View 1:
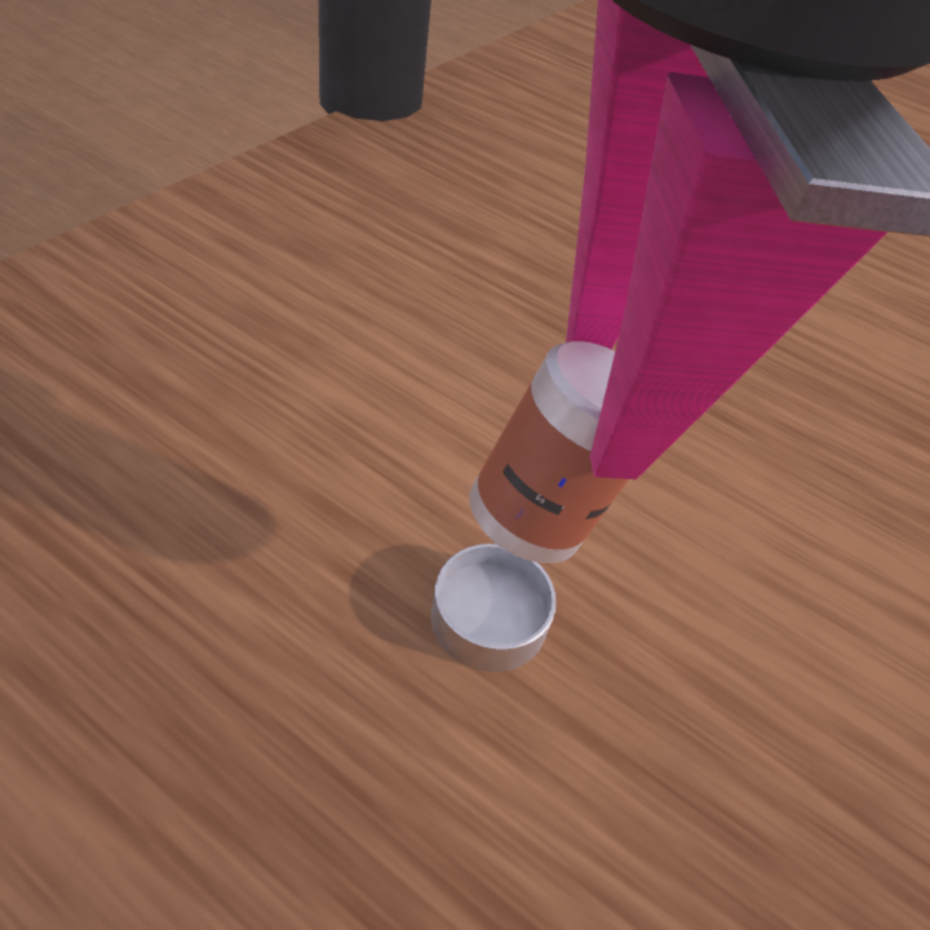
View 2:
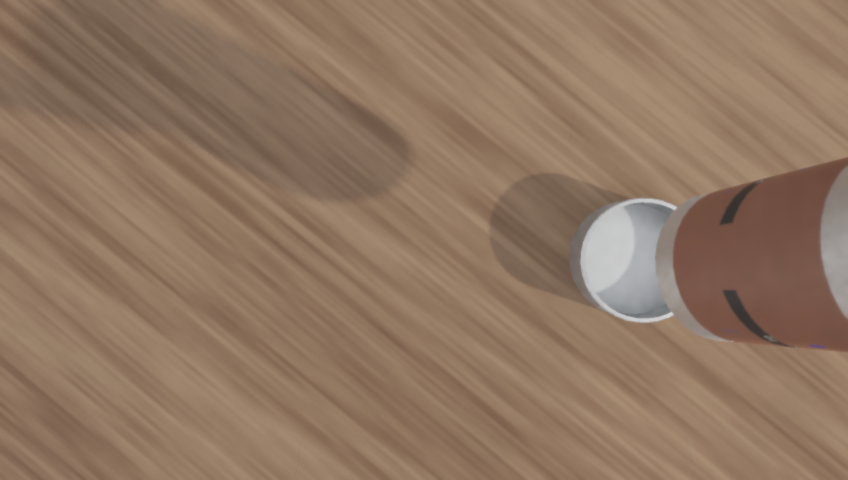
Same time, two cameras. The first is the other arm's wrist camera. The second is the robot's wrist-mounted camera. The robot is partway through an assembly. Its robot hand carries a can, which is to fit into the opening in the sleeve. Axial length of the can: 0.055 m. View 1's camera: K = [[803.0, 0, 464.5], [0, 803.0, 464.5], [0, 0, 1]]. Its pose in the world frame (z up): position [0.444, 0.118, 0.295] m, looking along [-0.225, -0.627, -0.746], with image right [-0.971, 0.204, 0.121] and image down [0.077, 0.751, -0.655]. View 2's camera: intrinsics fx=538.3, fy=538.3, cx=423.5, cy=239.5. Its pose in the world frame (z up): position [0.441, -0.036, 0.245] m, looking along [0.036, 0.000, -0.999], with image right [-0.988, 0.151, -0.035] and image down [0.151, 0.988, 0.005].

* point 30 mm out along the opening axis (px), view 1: (510, 541)

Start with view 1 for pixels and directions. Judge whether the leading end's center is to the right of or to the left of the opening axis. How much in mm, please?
1.7 mm right

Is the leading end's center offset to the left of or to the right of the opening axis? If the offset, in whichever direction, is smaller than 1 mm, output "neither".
right
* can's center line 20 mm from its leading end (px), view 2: (782, 261)
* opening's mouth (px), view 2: (644, 260)
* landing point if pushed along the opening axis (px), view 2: (650, 260)
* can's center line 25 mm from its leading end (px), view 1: (560, 461)

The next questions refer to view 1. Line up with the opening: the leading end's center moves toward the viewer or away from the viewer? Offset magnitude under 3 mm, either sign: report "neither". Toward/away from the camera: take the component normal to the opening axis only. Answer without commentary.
neither

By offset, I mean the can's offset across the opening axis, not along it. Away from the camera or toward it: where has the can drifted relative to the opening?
Away from it
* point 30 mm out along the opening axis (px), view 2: (685, 265)
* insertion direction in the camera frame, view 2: [0.04, -0.01, 1.00]

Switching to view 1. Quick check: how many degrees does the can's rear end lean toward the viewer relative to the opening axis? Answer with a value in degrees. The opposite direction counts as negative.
-12

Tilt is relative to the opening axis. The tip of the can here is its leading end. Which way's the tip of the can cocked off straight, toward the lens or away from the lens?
Toward
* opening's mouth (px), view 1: (496, 593)
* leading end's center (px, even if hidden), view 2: (712, 266)
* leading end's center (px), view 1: (522, 519)
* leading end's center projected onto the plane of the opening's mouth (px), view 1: (501, 592)
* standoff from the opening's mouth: 41.1 mm

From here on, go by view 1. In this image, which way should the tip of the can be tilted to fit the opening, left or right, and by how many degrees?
Right, 13 degrees

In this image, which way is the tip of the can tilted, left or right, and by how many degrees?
Left, 13 degrees

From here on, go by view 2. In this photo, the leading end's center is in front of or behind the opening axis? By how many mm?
1.9 mm behind
